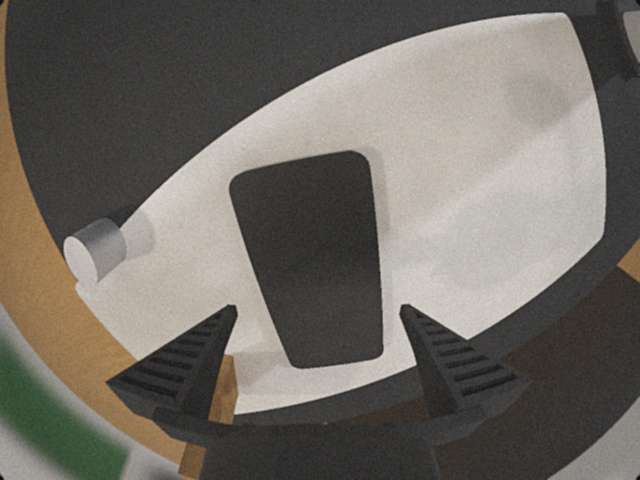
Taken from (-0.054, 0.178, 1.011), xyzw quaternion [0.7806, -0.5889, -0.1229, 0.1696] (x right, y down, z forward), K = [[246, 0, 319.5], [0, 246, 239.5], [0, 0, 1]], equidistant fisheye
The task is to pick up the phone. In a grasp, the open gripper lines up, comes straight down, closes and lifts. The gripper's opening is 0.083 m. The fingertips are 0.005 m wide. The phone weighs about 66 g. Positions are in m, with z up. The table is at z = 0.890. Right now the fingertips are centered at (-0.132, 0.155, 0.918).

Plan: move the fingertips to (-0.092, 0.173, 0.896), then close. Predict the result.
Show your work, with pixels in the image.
Open fingertips: (225, 215) and (388, 214)
Their height above the table: 0.006 m
Way in: clear.
The fingers overlap it by 0.003 m from their tips.
Width at the pads: 0.070 m
Once gripped, the pads press on it about 10° from head-on.
Weight: about 66 g
Center of mass: (321, 286), 0.045 m horizontally from the middle of where it's gripped
The pads can hold that.
Answer: It's held firmly, and lifts cleanly.
